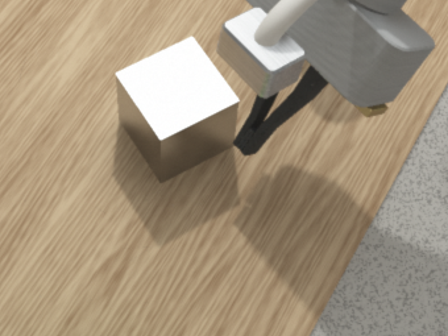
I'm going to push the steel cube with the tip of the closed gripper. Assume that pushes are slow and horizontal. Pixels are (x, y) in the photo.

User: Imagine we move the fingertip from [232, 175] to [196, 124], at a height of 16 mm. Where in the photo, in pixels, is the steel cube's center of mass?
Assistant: [176, 110]

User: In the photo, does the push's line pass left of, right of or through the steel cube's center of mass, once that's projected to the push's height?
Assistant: Right of it

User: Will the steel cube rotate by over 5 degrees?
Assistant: Yes
